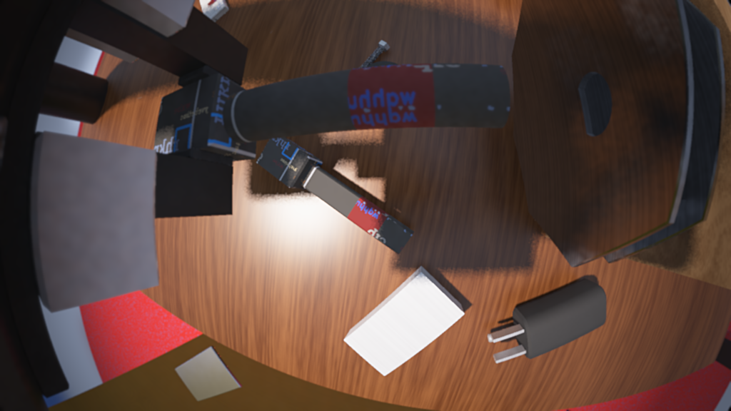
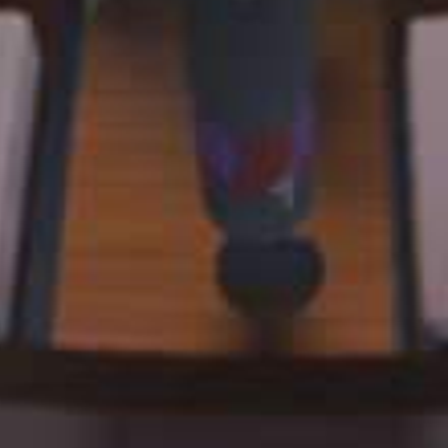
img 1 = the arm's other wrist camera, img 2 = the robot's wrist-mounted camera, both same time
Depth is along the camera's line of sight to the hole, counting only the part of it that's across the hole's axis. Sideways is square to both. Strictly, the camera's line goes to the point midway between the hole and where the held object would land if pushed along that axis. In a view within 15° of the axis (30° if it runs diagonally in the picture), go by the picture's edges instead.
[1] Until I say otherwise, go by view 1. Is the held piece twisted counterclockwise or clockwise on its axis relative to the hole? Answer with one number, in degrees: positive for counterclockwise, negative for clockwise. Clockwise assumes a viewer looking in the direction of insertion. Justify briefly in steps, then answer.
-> Across its tip, its midline runs from [495, 69] to [503, 126]
Matched to the hole, that would run from [495, 69] to [503, 126]
So it's rolled about 0°
=> 0
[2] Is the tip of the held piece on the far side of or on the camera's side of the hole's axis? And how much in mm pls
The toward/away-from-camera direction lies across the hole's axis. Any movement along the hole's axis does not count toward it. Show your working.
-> View 1: tip at [499, 96], hole at [592, 103]
View 2: tip at [257, 196], hole at [269, 269]
Let g be the gap along the axis, d the offset away from view 1's camera, and s the offset downward in view 1
s ≈ 0.7 mm
In view 1 it looks 18.9 mm out along the axis: 0.8 g + 0.61 d = 18.9
In view 2 it looks 9.0 mm out along the axis: 0.37 g + 0.82 d + 0.44 s = 9.0
Solving: g = 23.7 mm, d = -0.1 mm
=> 0.1 mm to the camera's side
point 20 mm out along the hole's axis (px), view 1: [517, 94]
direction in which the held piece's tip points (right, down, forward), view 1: [0.98, 0.00, -0.21]
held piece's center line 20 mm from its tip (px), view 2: [252, 119]
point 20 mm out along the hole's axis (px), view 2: [265, 209]
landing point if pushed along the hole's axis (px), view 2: [262, 270]
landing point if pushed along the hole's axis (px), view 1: [593, 107]
